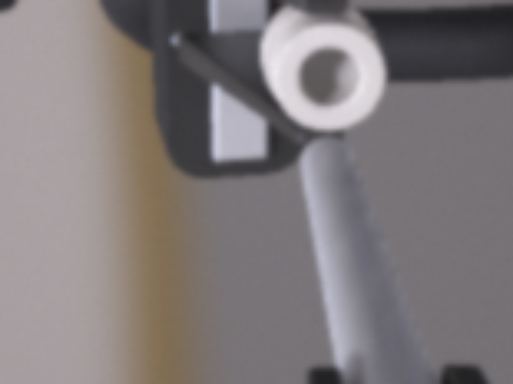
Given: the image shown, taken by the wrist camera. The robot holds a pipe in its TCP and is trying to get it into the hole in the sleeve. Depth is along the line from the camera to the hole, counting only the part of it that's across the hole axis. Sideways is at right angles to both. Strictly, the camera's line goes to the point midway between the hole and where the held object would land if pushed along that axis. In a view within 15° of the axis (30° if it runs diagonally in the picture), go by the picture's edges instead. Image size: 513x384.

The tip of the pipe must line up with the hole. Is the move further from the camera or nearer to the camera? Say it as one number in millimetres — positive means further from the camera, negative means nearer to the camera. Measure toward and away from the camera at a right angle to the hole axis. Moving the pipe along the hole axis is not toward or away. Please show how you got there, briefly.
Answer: Leading end at [328, 163], hole at [330, 78]
Gap along the axis ≈ 12.4 mm
Pushed straight in, it lands at [320, 142]
Its miss has a component of 56.0 px further from the camera
Scale that way ≈ 4.19 px/mm
Offset = 56.0 / 4.19 = 13.4 mm
=> -13.4
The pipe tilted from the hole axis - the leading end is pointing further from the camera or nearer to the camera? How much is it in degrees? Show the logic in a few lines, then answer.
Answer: Leading end at [328, 163]
50 mm back along its center line: [353, 256]
If it were straight, that would be at [369, 275]
The difference has a component of 22.3 px nearer to the camera
At about 5.49 px/mm, that's 22.3 / 5.49 = 4.1 mm
Its rear end leans asin(4.1 / 50) = 5° that way, so its leading end points further from the camera
=> 5° further
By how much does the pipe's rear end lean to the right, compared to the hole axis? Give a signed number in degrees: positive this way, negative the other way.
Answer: -1
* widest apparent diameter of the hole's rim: 63 px
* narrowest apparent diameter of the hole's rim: 59 px
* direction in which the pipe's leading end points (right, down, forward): [0.06, -0.22, 0.97]
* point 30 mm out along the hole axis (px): [351, 122]
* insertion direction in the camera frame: [0.01, -0.29, 0.96]
